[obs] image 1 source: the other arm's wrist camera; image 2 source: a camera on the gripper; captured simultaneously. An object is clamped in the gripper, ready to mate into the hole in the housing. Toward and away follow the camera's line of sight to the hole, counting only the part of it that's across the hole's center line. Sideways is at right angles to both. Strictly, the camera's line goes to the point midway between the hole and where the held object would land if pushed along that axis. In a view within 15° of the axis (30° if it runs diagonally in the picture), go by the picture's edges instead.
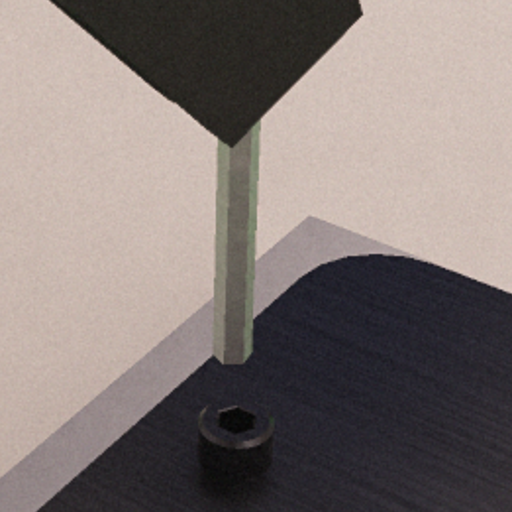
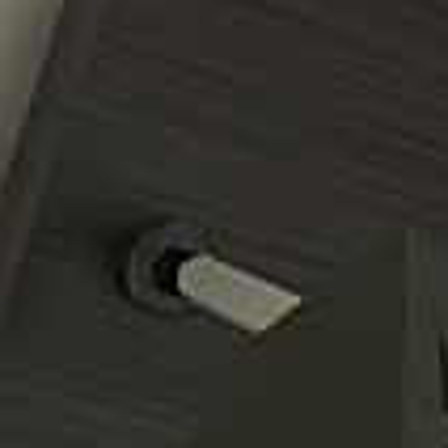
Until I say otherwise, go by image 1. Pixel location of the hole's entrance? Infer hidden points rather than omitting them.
[236, 419]
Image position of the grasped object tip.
[232, 355]
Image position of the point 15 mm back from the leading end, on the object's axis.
[236, 207]
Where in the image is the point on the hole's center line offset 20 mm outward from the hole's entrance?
[244, 227]
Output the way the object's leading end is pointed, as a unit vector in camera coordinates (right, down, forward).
[0.06, 0.80, 0.59]
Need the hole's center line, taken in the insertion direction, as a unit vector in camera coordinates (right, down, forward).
[0.05, 0.81, 0.59]
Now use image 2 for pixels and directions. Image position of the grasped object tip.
[198, 278]
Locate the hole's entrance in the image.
[175, 272]
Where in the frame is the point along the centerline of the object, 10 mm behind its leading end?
[254, 305]
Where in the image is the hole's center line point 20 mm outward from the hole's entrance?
[287, 323]
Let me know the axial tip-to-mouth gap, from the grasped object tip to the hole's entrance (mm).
6
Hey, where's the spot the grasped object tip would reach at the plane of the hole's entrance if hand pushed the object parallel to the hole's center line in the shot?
[165, 263]
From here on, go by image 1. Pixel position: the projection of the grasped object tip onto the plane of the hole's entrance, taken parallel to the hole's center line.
[229, 413]
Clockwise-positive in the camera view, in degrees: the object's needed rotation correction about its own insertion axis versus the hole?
-21°
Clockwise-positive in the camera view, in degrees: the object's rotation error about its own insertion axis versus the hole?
21°
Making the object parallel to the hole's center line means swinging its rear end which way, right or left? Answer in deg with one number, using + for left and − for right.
0
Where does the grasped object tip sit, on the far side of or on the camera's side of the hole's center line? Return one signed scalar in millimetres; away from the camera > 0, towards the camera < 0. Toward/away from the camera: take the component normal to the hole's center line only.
1
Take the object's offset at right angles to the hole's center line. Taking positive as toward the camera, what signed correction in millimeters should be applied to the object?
+1 mm
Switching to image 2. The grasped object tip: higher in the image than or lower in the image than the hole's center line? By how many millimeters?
0 mm
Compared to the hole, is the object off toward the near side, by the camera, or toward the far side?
Toward the near side, 1 mm.
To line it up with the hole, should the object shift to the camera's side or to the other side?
the other side
